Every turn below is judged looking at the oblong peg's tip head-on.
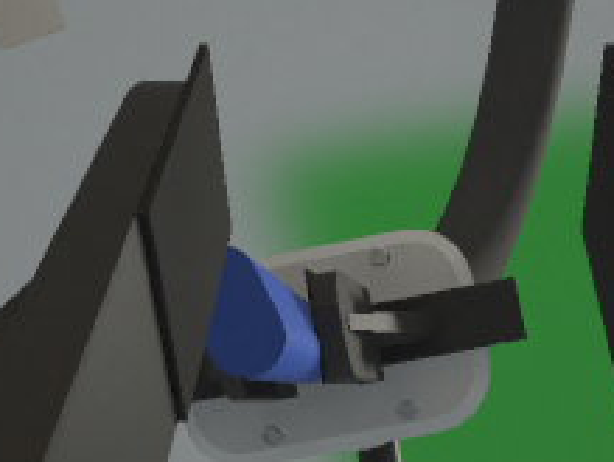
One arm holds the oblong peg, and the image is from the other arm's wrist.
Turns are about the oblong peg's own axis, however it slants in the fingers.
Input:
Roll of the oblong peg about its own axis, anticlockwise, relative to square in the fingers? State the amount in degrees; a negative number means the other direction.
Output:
+18
